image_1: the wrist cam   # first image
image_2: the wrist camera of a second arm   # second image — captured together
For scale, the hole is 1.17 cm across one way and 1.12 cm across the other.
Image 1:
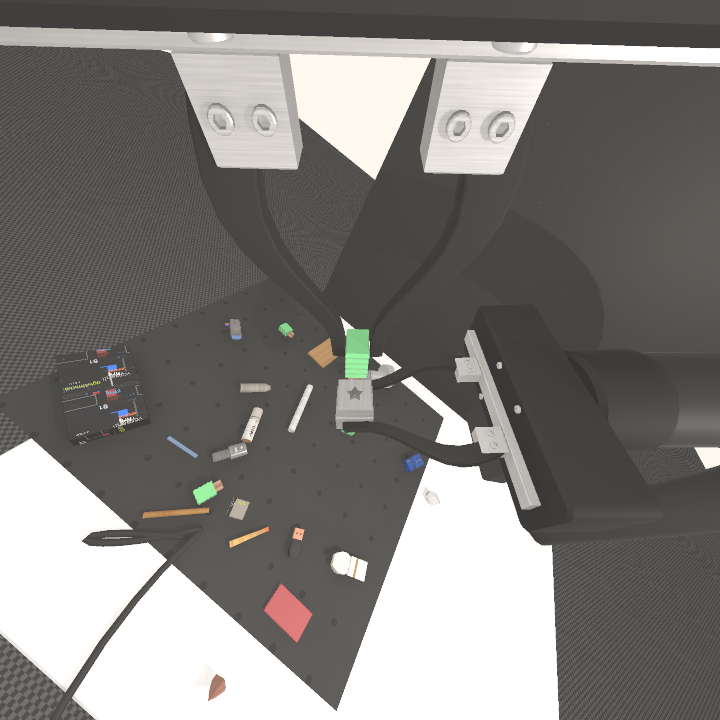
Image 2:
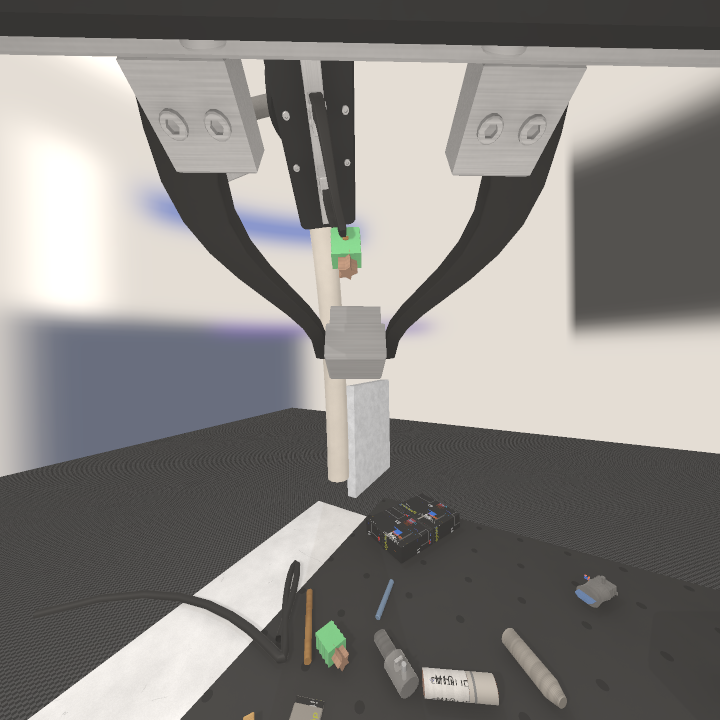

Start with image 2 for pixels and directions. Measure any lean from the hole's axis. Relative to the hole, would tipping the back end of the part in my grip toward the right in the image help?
Yes
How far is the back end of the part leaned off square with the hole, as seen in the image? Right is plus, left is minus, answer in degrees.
-3°
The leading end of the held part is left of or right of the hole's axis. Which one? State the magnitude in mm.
4.6 mm left
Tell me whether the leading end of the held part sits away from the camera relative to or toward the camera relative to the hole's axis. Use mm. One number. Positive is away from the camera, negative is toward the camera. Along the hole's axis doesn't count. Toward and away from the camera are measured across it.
-0.3
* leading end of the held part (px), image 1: (355, 373)
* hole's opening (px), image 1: (354, 393)
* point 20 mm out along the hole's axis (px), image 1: (355, 376)
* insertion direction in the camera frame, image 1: [-0.02, 0.62, 0.78]
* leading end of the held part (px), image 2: (347, 273)
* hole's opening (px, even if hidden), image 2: (355, 319)
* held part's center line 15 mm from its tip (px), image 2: (346, 253)
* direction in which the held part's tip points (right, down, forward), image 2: [0.06, 0.92, -0.38]
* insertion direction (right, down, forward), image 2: [0.01, 0.91, -0.41]
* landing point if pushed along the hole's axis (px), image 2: (346, 318)
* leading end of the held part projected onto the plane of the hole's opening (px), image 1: (355, 399)
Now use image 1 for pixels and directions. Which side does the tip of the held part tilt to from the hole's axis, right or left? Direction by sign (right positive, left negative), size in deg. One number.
-2
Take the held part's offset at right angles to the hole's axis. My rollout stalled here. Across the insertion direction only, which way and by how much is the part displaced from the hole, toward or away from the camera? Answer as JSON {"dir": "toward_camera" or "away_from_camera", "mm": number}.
{"dir": "toward_camera", "mm": 4.6}
